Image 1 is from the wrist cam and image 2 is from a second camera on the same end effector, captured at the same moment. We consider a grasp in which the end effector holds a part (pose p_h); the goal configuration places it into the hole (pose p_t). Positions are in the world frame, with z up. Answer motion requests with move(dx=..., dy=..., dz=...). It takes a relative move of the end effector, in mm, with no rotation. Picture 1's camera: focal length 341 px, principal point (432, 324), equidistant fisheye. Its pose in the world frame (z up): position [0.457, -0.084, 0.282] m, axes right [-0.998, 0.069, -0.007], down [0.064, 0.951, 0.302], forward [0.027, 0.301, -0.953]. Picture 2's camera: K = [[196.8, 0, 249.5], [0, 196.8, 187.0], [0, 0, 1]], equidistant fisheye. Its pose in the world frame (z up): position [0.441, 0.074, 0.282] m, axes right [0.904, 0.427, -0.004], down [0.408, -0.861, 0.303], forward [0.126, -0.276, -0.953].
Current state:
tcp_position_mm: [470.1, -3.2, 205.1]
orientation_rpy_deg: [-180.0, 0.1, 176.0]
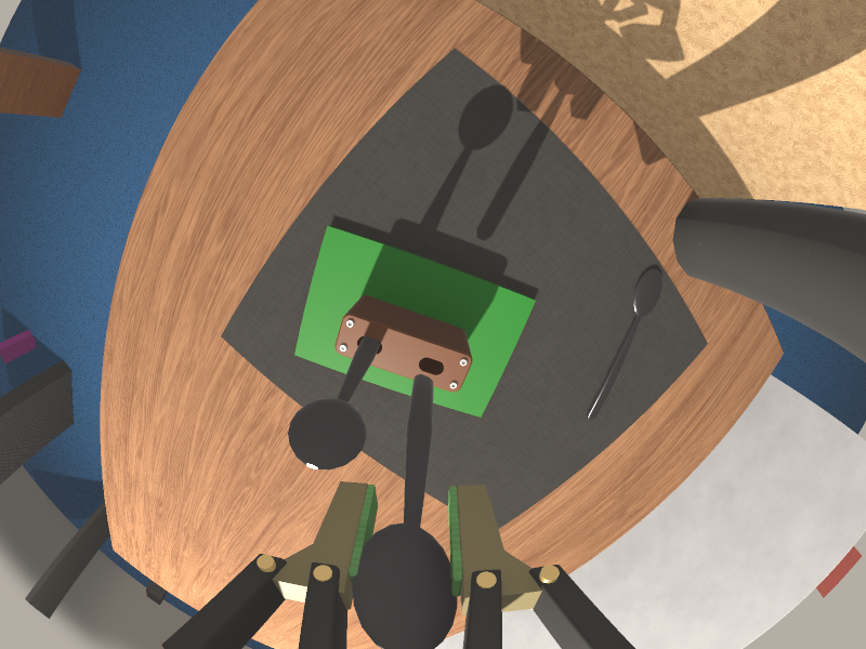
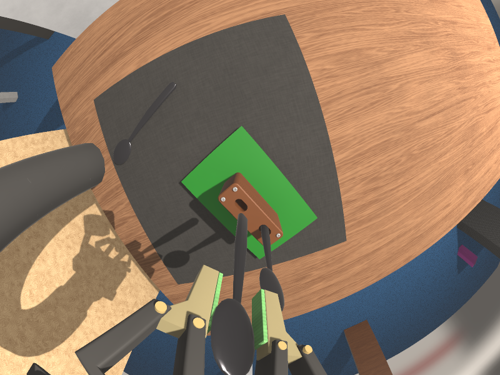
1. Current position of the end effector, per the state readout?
[470.1, -3.2, 205.1]
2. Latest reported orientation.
[-180.0, 0.1, 176.0]
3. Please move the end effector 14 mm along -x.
move(dx=-14.0, dy=0.0, dz=0.0)
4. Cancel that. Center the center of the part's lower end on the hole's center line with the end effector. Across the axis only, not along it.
move(dx=-3.7, dy=1.8, dz=0.0)
